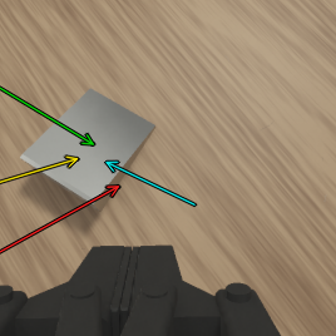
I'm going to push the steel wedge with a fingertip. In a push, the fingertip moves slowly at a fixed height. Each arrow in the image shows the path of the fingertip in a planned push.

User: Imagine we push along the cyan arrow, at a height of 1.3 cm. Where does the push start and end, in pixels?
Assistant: From (194, 204) to (106, 162)

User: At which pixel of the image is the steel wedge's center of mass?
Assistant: (85, 154)

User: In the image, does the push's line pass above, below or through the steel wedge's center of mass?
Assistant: Through it

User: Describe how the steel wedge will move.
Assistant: It slides along with almost no turn.
